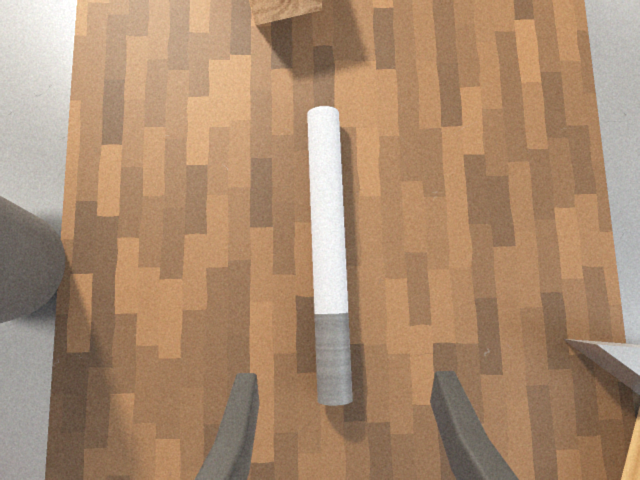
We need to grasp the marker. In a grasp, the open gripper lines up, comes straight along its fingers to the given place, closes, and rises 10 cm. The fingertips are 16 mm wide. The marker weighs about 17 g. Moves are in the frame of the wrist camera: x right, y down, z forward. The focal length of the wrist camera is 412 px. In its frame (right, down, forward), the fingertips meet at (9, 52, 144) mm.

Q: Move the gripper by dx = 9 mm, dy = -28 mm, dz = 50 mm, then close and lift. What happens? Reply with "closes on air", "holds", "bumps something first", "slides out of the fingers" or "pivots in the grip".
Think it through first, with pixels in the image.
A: Open fingertips: (293, 292) and (422, 291)
Their height above the table: 11 mm
Way in: clear.
The fingers overlap it by 11 mm from their tips.
Width at the pads: 15 mm
Once gripped, the pads press on it about 10° from head-on.
Weight: about 17 g
Center of mass: (328, 250)
The pads can hold that.
Answer: holds

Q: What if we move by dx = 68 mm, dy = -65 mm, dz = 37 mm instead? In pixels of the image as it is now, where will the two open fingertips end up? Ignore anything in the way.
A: (425, 211) and (562, 210)

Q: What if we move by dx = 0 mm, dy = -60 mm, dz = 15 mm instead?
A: (264, 220) and (421, 219)

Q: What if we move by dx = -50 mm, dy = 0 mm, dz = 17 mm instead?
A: (136, 374) and (293, 372)

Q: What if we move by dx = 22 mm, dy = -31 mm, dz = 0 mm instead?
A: (321, 300) and (495, 299)

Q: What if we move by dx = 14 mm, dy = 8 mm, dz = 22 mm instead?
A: (300, 389) and (450, 387)
